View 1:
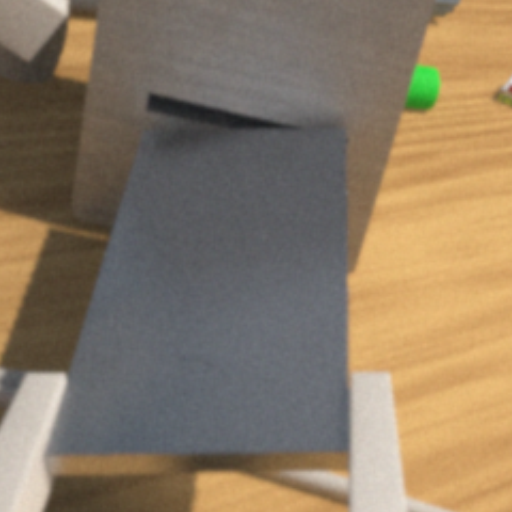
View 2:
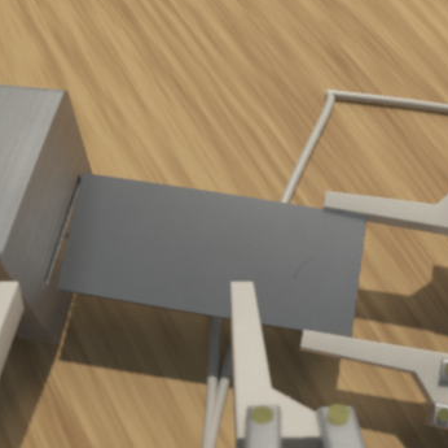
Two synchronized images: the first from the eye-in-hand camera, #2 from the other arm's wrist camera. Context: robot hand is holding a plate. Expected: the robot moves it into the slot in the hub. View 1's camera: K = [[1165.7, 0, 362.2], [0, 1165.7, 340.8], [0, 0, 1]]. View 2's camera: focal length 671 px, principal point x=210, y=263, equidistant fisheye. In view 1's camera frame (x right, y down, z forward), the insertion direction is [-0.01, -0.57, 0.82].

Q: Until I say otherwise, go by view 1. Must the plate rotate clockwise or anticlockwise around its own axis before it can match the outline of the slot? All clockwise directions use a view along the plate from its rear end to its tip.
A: Clockwise
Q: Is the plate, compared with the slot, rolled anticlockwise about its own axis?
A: Yes
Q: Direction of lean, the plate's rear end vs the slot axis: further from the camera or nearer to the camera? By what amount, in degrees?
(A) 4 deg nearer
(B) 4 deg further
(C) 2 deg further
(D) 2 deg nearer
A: C
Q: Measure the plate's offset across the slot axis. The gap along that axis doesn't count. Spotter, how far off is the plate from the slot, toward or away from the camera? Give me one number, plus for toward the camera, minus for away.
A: -2 mm
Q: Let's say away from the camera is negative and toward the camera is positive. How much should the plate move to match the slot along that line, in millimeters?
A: +2 mm
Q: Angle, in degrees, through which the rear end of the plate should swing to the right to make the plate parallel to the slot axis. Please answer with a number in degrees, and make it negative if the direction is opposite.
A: -1
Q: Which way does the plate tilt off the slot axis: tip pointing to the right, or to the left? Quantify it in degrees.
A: 1 deg left
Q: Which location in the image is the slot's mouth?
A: x=248, y=125
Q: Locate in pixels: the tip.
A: x=245, y=137
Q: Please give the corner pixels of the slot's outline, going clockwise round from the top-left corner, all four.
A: x=148, y=91, x=349, y=138, x=344, y=157, x=145, y=111
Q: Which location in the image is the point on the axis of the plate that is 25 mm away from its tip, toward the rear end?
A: x=237, y=197
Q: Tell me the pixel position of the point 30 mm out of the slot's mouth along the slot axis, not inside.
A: x=236, y=192
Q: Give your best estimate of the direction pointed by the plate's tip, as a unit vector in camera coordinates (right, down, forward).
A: [-0.02, -0.59, 0.81]
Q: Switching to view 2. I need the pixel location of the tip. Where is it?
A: x=70, y=230
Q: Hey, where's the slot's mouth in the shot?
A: x=63, y=227
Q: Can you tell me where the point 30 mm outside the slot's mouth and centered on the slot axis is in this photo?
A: x=147, y=240
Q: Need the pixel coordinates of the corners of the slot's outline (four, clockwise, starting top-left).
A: x=79, y=173, x=81, y=180, x=47, y=284, x=44, y=278
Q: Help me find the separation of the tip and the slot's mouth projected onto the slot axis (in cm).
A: 0.2
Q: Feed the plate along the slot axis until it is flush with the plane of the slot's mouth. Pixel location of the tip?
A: x=64, y=229
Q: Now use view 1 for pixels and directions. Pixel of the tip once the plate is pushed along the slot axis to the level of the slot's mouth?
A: x=246, y=133
